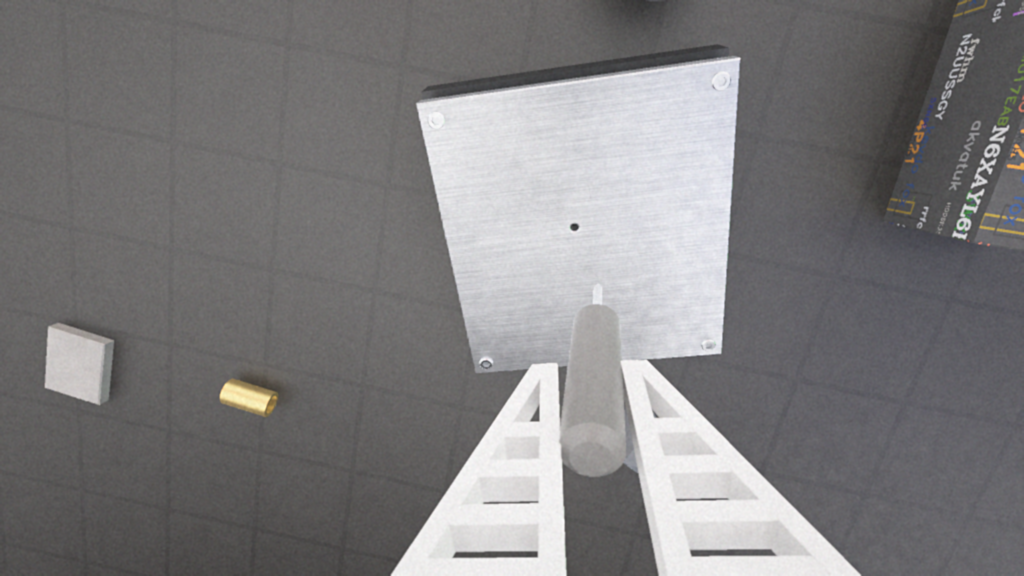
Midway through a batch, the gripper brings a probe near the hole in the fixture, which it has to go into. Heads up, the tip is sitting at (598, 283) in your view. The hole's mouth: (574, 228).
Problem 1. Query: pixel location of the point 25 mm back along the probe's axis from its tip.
(596, 326)
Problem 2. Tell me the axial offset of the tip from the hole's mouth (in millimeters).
40.0
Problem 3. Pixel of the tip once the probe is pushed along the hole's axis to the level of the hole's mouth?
(587, 226)
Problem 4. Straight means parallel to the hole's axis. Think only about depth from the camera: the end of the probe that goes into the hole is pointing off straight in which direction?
Away from the camera
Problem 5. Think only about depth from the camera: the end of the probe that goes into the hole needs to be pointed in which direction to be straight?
Toward the camera
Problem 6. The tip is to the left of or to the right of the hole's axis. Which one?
right
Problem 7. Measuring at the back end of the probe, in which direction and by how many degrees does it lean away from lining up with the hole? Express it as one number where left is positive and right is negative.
+5°
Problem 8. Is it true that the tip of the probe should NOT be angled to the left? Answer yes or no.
no
